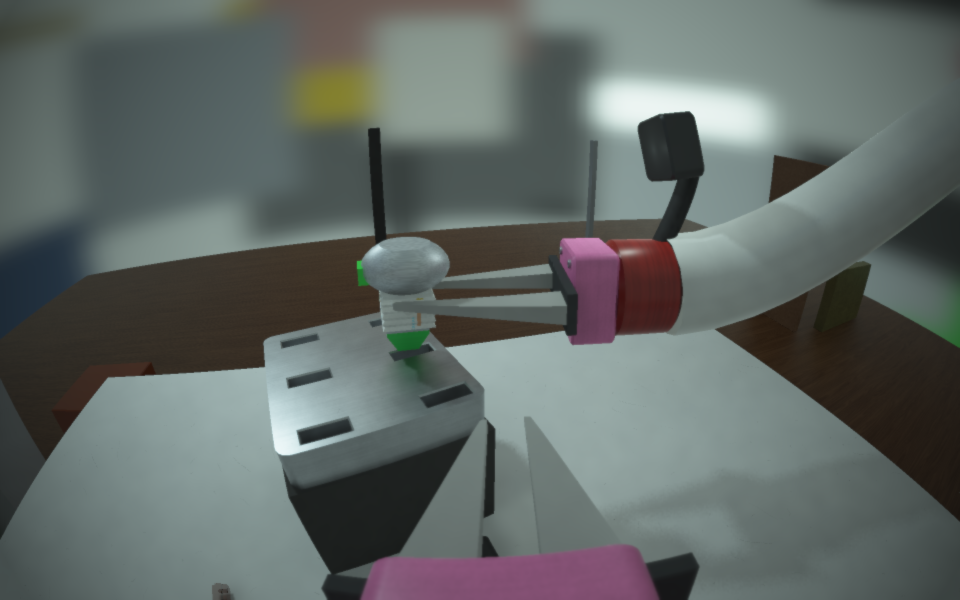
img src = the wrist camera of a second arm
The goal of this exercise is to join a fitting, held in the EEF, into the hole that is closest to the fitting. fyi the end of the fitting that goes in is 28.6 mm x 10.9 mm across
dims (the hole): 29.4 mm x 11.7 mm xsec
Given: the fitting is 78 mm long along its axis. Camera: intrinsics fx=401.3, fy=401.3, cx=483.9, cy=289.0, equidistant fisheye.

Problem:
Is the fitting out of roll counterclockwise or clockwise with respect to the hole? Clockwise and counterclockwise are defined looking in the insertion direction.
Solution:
clockwise
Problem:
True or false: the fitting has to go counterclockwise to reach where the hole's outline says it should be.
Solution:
True.
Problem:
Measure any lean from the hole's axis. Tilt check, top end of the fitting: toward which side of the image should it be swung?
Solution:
Left
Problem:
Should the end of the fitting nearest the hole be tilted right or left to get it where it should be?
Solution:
right
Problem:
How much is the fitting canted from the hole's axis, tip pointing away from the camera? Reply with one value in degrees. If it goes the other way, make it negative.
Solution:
7.4
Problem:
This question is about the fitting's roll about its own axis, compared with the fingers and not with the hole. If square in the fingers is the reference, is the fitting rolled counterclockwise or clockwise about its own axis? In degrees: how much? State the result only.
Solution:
19.3 degrees counterclockwise
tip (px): (408, 347)
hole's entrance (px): (412, 351)
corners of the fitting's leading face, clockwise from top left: (397, 346), (417, 344), (418, 348), (398, 351)
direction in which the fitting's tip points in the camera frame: [-0.07, 0.87, 0.48]
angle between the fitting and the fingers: 82.7 degrees
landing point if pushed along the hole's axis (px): (408, 350)
